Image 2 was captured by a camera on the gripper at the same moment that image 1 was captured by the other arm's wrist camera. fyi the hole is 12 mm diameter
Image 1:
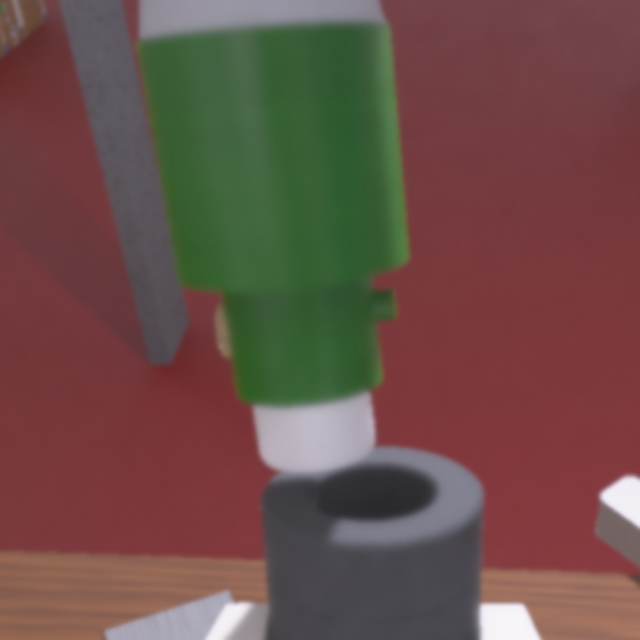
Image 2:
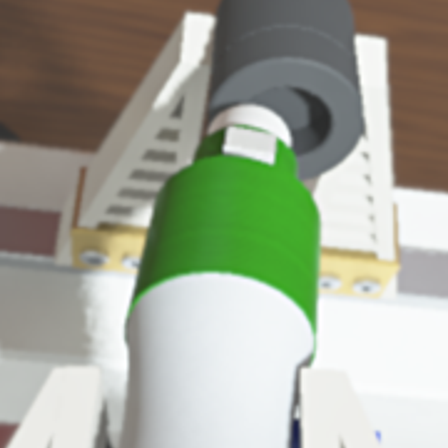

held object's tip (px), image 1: (318, 450)
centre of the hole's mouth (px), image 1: (372, 490)
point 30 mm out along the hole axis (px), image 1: (365, 160)
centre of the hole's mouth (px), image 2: (286, 125)
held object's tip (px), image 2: (249, 137)
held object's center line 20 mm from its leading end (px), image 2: (234, 240)
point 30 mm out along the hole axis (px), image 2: (291, 293)
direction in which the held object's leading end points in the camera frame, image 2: [0.06, -0.63, 0.77]
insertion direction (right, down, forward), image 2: [-0.01, -0.68, 0.74]
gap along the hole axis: 3.9 mm
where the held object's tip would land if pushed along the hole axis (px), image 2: (249, 119)
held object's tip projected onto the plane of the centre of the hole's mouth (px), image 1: (320, 488)
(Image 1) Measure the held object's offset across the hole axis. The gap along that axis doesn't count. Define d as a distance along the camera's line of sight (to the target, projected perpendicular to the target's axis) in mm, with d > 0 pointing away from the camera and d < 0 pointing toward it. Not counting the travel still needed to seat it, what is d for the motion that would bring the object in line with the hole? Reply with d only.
-0.8
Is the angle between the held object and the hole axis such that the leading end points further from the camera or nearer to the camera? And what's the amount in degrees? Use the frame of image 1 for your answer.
3° nearer
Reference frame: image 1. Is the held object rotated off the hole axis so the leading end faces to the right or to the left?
right
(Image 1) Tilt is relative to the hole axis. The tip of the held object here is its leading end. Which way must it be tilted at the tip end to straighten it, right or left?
left
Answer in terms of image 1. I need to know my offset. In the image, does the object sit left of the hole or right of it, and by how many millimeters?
Left of it, 4.9 mm
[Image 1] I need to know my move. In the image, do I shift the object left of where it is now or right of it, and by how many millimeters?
Right of it, 4.9 mm
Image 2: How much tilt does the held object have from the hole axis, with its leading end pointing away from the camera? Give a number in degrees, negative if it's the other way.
3
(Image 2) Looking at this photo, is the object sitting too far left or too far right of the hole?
It's sitting too far left.
